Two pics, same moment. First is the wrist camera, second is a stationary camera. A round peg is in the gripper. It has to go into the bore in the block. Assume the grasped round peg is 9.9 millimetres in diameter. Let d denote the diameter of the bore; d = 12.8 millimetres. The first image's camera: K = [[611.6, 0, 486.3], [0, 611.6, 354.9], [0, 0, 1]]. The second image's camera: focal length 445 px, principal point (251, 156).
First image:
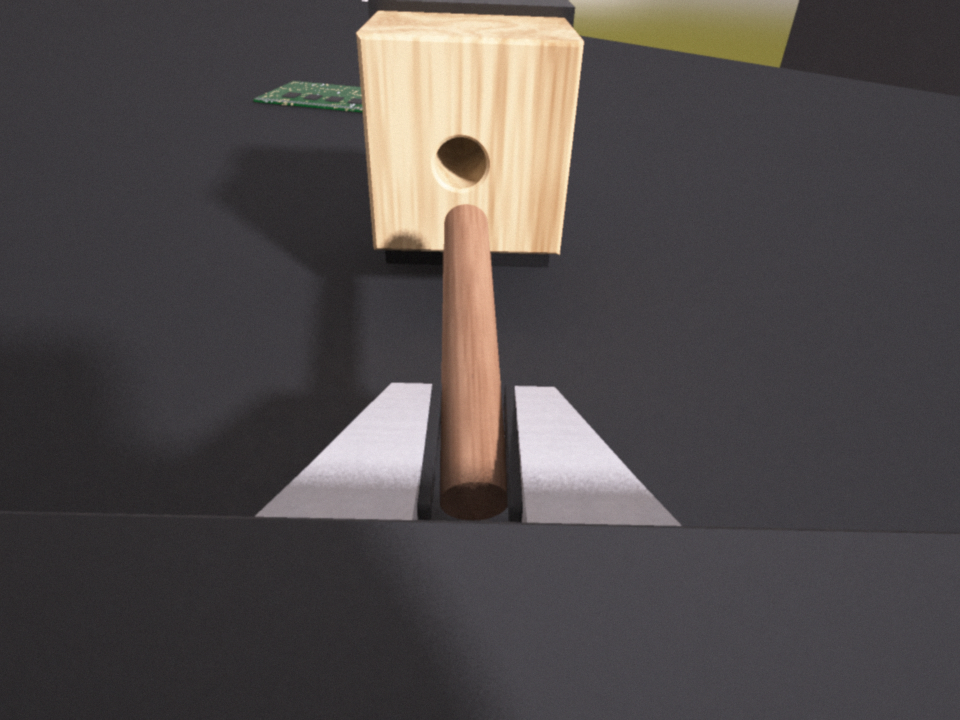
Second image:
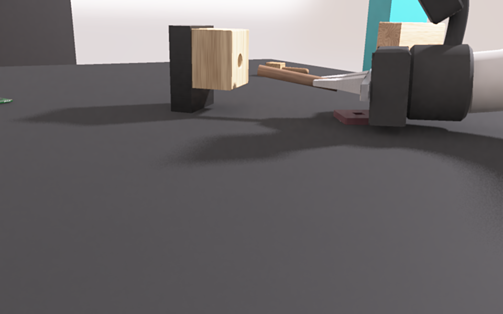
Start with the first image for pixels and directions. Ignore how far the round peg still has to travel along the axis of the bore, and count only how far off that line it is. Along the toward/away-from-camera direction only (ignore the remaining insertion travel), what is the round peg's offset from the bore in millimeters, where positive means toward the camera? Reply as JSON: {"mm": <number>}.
{"mm": -7.4}
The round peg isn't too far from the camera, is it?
Yes, it is.
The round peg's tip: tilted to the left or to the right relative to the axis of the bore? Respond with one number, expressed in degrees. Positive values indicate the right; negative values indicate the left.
-2
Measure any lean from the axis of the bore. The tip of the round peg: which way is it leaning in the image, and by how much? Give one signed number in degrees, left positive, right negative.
2°
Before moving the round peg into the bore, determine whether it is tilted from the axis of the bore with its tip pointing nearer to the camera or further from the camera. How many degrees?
Nearer, 8°
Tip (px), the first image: (466, 223)
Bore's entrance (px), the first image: (460, 164)
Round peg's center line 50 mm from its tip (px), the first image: (470, 383)
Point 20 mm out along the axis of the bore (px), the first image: (458, 195)
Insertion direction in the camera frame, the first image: [-0.01, -0.59, 0.81]
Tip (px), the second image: (258, 70)
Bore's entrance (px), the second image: (240, 61)
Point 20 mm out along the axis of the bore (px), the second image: (260, 62)
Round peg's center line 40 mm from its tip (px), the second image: (301, 78)
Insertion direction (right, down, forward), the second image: [-0.96, -0.11, 0.27]
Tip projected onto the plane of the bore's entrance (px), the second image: (240, 69)
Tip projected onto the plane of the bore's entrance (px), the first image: (467, 194)
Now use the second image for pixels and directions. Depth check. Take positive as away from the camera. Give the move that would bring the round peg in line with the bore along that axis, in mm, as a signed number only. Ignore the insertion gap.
-2.5
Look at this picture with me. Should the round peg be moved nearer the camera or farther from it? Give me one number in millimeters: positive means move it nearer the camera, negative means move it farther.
+2.5 mm
